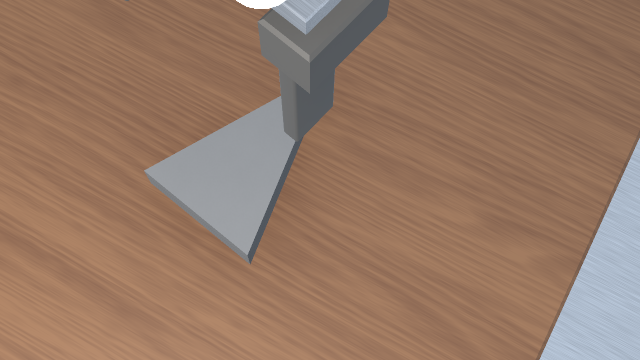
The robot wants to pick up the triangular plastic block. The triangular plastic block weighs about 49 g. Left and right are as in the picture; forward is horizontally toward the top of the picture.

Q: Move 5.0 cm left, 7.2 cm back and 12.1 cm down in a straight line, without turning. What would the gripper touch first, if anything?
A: Nothing
